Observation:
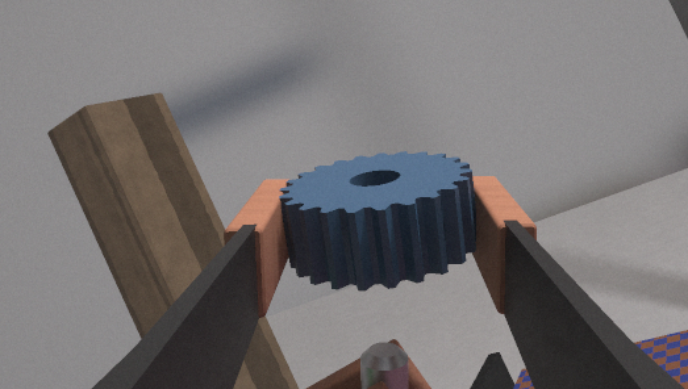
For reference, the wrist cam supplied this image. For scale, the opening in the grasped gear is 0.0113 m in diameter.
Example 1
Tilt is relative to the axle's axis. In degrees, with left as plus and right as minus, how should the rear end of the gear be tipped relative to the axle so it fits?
-6°
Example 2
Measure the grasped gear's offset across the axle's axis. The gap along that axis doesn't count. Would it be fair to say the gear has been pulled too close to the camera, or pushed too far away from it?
pushed
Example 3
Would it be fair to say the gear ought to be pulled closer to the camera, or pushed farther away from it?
pulled
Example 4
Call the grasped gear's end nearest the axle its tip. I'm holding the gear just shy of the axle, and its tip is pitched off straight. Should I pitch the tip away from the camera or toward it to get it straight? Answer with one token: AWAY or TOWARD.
TOWARD
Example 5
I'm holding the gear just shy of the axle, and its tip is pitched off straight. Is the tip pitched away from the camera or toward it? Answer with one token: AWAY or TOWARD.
AWAY
